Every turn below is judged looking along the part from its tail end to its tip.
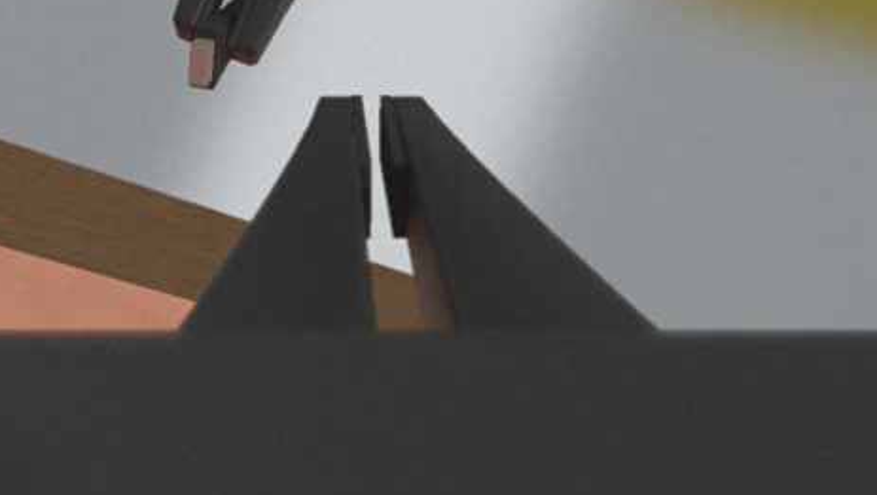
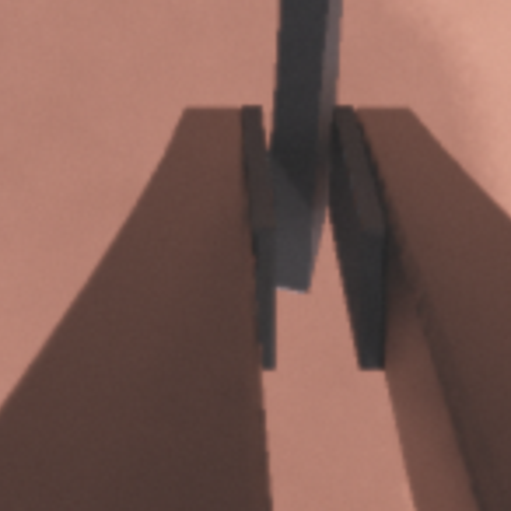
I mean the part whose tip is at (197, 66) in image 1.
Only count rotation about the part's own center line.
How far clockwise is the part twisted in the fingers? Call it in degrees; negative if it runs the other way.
14
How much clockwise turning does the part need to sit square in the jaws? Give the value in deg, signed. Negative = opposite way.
-14
